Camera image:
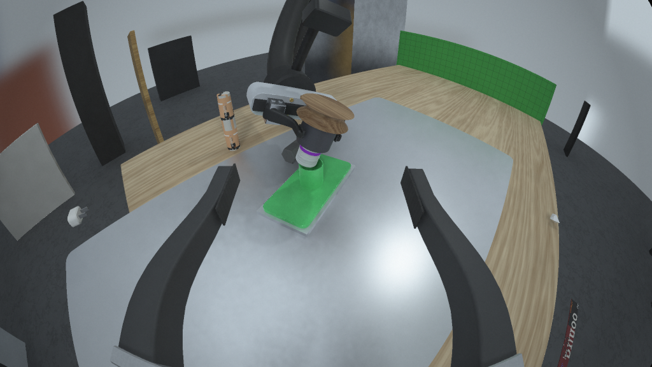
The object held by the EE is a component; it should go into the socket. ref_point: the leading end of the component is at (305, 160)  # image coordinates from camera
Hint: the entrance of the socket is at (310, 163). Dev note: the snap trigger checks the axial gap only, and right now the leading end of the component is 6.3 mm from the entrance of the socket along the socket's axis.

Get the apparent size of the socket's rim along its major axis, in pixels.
22
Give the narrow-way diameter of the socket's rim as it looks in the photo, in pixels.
13
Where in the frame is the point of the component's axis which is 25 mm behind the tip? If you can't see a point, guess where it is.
(313, 142)
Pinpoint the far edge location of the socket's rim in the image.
(310, 157)
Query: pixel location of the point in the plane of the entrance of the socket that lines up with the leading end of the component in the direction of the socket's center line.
(306, 165)
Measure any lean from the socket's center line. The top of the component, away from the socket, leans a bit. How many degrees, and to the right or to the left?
20° to the right
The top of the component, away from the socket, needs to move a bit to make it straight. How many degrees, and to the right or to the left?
20° to the left
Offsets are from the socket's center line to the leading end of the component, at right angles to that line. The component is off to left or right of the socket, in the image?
Left
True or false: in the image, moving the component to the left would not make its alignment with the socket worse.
False
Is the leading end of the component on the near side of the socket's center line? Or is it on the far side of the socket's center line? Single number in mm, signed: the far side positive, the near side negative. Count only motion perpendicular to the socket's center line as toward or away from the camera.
-3
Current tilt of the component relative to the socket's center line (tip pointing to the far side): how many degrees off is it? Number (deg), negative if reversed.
0
